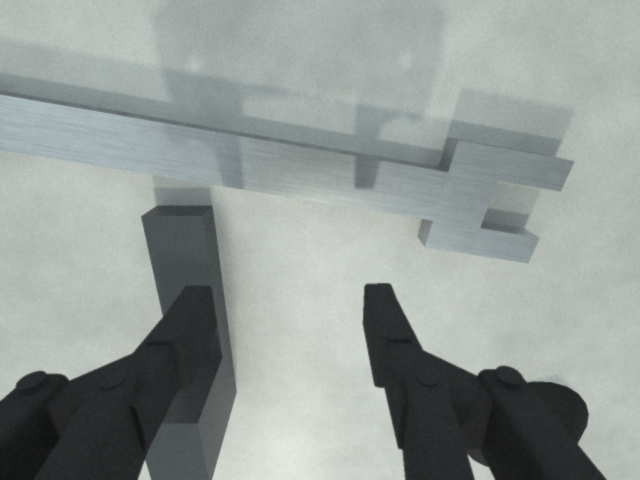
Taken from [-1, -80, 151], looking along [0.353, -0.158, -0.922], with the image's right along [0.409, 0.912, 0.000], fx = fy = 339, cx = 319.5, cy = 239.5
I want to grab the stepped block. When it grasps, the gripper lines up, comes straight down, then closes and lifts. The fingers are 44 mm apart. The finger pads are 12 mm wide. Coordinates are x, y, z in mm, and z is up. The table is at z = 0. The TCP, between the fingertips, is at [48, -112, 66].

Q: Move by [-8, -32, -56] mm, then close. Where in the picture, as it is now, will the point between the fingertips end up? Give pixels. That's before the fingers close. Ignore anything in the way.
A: [228, 247]

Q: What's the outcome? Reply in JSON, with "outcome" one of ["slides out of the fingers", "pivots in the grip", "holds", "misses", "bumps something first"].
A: {"outcome": "bumps something first"}
